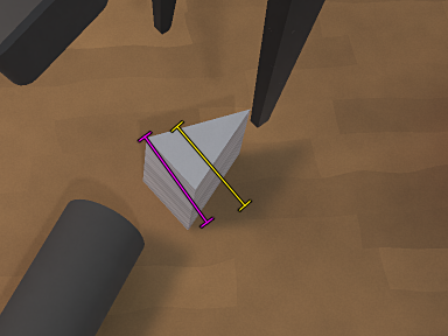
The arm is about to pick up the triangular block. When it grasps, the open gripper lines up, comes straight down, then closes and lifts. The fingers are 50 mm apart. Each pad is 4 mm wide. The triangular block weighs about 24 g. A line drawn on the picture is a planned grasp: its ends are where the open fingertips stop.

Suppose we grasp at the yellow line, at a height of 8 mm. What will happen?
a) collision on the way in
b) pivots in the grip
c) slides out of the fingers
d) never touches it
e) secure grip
e
